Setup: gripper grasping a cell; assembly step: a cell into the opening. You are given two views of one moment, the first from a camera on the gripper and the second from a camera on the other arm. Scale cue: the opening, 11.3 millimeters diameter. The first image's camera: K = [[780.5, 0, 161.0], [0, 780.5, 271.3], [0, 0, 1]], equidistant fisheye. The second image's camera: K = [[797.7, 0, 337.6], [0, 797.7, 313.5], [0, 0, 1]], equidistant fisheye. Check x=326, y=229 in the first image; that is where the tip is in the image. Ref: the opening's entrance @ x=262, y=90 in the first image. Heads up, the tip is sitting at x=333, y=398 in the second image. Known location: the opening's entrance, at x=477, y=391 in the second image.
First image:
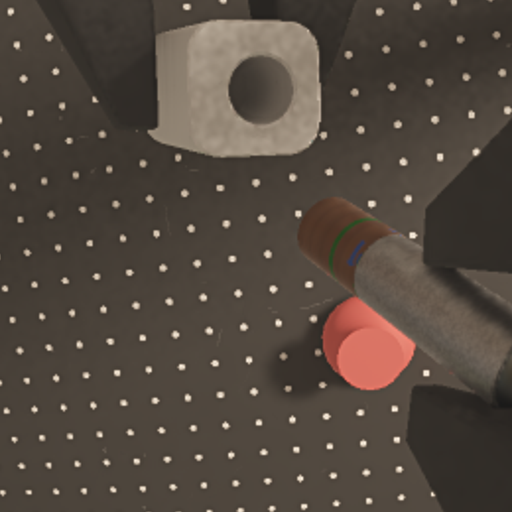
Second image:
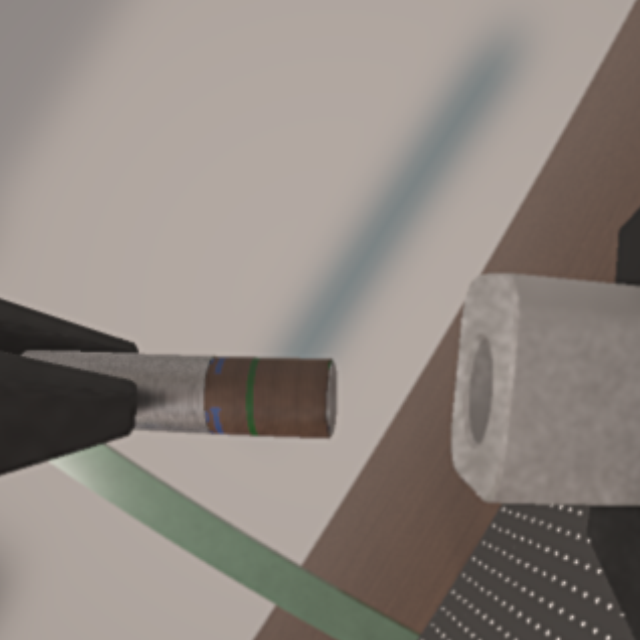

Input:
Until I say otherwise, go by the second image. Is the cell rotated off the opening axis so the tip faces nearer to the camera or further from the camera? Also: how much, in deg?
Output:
11° nearer
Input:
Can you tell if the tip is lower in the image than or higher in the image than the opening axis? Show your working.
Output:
Tip at x=333, y=398, opening at x=477, y=391
Gap along the axis ≈ 13.5 mm
Pushed straight in, it lands at x=435, y=405
Its miss has a component of 17.3 px toward the bottom of the picture
Scale that way ≈ 8.43 px/mm
Offset = 17.3 / 8.43 = 2.1 mm
Answer: lower
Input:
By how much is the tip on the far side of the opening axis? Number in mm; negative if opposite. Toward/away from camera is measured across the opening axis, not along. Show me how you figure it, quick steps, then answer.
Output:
The second image: tip at x=333, y=398, opening at x=477, y=391
The first image: tip at x=326, y=229, opening at x=262, y=90
Let g be the gap along the axis, d the offset away from the second image's camera, and s the offset downward in the second image
s ≈ 2.1 mm
In the second image it looks 18.4 mm out along the axis: 0.97 g + 0.25 d = 18.4
In the first image it looks 20.4 mm across the axis (down is positive): 0.99 d - 0.15 s = 20.4
Solving: g = 13.6 mm, d = 20.9 mm
Answer: 20.9
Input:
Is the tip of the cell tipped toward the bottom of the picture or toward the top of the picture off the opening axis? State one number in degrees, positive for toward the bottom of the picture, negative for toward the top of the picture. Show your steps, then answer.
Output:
Tip at x=333, y=398
20 mm back along its center line: x=185, y=393
If it were straight, that would be at x=179, y=386
The difference has a component of 7.4 px toward the bottom of the picture
At about 7.59 px/mm, that's 7.4 / 7.59 = 1.0 mm
Its back end leans asin(1.0 / 20) = 3° that way, so its tip points toward the top of the picture
Answer: -3
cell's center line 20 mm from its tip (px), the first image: x=404, y=283
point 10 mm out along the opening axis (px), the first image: x=288, y=90
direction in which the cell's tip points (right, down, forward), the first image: [-0.33, -0.39, 0.86]
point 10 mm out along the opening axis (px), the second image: x=384, y=384
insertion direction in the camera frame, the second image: [0.99, 0.08, 0.07]
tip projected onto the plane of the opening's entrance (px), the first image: x=289, y=215
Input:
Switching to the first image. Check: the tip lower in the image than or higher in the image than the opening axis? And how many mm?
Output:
19.0 mm lower
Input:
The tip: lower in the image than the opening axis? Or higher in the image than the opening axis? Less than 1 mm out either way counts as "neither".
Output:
lower
